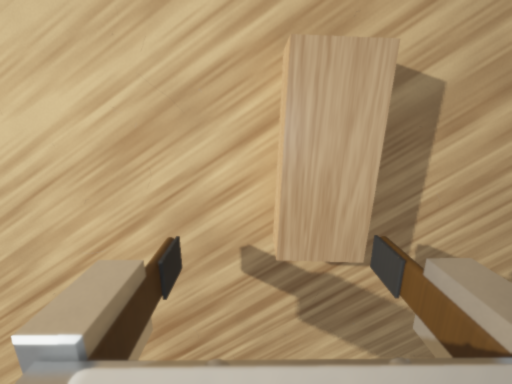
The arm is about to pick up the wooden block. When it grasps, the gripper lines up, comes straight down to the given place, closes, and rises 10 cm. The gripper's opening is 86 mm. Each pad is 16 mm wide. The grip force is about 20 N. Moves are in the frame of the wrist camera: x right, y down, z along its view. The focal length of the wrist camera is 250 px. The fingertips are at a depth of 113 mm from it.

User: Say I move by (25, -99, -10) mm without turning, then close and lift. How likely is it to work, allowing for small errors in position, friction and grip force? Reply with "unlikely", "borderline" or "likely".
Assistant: unlikely
